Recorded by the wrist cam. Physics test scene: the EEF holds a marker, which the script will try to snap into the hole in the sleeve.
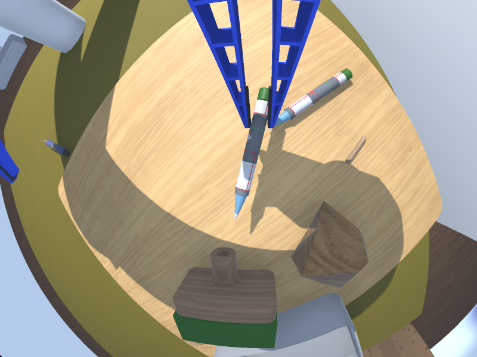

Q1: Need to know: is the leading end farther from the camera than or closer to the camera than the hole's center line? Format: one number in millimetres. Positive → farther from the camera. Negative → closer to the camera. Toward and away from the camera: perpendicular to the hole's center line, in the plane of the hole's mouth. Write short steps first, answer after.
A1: Leading end at [235, 219], hole at [223, 253]
Gap along the axis ≈ 32.4 mm
Pushed straight in, it lands at [237, 253]
Its miss has a component of 1.7 px closer to the camera
Scale that way ≈ 0.57 px/mm
Offset = 1.7 / 0.57 = 3.0 mm
So: -3.0
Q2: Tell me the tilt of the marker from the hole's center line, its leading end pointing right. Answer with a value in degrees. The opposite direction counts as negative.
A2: -15
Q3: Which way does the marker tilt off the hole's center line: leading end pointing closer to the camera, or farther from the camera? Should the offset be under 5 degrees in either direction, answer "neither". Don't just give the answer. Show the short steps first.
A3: If it were straight, the marker would be seen about 70° from end-on
It's seen about 67° from end-on
Its tail end leans 70 - 67 = 3° closer to the camera, so its leading end points farther from the camera
So: neither
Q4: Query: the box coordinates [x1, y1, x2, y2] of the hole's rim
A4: [216, 249, 229, 256]
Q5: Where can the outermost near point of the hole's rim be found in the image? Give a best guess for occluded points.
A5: [223, 256]
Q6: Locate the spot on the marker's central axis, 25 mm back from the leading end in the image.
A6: [242, 190]
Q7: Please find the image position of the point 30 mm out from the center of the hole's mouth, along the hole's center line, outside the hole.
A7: [220, 221]
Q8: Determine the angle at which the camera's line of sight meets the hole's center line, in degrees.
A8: 60
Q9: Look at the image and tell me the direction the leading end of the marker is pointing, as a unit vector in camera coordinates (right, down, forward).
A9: [-0.23, 0.96, 0.17]
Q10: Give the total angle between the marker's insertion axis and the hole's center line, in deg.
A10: 16
